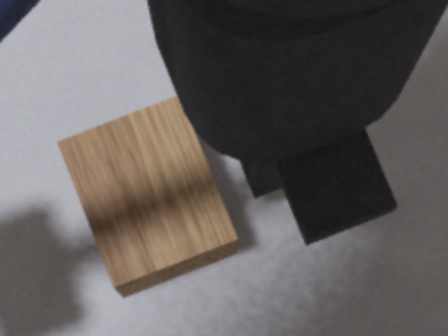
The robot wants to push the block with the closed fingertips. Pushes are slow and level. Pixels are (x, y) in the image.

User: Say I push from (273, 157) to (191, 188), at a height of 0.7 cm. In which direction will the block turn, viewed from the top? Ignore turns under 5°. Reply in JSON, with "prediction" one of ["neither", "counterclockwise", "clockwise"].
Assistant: {"prediction": "neither"}
